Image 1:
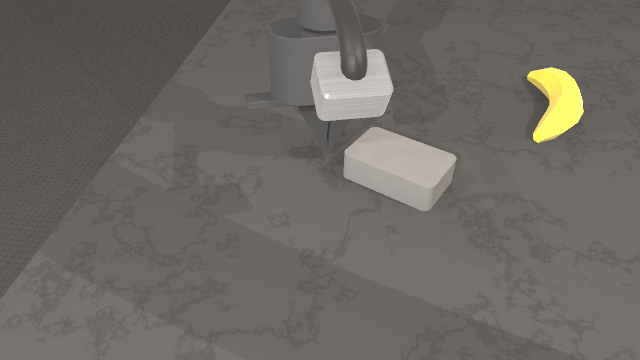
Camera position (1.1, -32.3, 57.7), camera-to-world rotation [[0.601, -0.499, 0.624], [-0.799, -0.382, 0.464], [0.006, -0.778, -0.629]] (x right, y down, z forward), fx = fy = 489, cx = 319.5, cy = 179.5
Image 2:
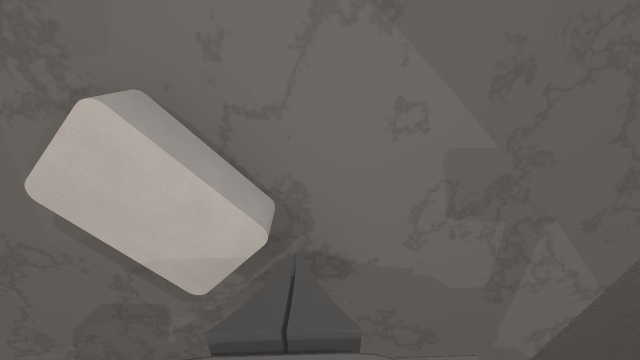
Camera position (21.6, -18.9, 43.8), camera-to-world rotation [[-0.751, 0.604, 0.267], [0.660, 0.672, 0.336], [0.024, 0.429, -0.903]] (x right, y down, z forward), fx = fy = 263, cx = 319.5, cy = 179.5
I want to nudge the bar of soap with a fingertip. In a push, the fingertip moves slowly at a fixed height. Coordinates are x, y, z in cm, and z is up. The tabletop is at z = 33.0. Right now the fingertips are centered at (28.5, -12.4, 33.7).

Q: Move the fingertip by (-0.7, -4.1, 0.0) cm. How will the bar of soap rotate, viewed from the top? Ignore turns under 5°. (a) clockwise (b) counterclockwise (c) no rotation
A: b

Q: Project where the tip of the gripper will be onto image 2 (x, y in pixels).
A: (243, 202)

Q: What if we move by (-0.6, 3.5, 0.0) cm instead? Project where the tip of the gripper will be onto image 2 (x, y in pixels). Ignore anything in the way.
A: (349, 294)

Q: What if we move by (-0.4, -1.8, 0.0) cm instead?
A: (277, 238)

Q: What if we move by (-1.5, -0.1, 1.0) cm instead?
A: (317, 261)

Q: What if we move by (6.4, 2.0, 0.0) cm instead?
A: (241, 339)

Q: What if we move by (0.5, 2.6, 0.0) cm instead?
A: (323, 295)
